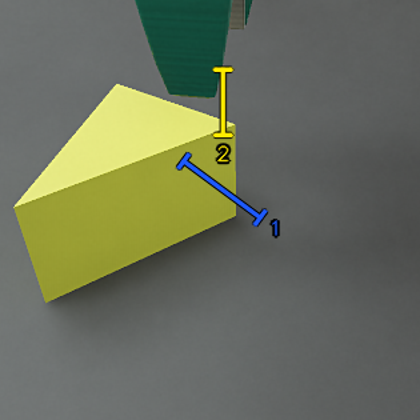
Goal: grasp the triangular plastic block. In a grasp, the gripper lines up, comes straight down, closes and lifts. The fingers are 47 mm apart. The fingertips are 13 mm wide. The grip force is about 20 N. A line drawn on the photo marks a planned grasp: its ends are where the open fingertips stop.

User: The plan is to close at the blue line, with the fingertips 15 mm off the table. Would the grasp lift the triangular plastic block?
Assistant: No.
